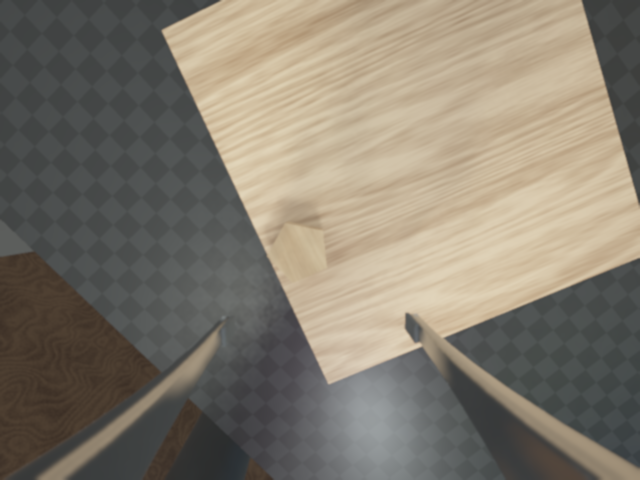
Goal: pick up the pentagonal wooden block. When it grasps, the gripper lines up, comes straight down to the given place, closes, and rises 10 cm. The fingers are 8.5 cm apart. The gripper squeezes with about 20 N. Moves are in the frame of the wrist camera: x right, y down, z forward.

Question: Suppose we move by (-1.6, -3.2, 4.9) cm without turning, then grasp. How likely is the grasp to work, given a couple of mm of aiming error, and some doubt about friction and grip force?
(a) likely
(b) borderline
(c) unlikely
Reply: b

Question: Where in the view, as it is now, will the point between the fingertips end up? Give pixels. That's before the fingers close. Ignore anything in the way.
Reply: (297, 253)

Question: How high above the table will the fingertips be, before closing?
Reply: 1.6 cm

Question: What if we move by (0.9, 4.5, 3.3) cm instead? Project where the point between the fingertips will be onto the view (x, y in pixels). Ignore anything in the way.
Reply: (334, 378)
